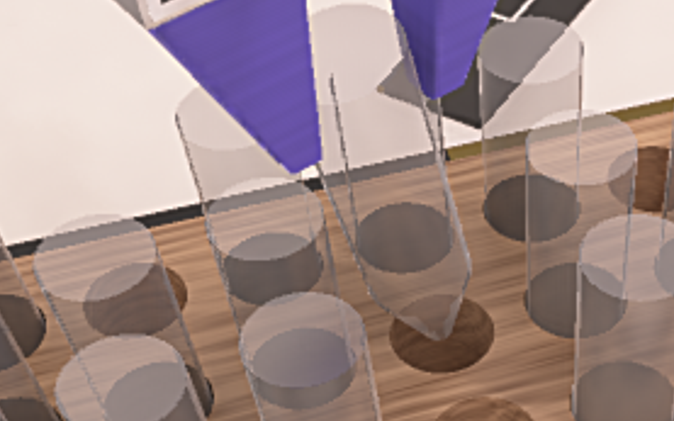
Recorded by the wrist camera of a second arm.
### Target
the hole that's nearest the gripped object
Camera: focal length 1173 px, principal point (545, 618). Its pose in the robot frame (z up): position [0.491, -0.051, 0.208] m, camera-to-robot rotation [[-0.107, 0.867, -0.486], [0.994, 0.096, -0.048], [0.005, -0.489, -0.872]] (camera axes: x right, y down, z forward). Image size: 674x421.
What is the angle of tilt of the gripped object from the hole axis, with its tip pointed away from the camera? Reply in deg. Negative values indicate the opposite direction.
6
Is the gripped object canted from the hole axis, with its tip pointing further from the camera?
yes
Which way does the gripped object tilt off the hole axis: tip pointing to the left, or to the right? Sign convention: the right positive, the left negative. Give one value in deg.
9
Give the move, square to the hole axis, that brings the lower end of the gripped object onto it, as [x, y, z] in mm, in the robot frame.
[0.1, 0.5, 0.0]
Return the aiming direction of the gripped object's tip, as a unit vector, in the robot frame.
[-0.14, 0.12, -0.98]
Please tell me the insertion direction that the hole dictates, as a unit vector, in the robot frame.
[0.00, 0.00, -1.00]
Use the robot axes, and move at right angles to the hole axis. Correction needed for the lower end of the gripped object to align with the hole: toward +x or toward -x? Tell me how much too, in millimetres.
0.1 mm +x
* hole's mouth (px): (442, 333)
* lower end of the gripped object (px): (439, 330)
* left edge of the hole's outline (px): (389, 337)
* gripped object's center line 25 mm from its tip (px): (408, 244)
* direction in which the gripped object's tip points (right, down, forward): [0.13, 0.37, 0.92]
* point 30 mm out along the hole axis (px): (429, 211)
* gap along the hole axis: 0.6 mm
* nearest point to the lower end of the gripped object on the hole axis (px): (441, 330)
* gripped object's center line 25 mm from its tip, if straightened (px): (428, 230)
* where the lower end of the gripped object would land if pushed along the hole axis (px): (439, 332)
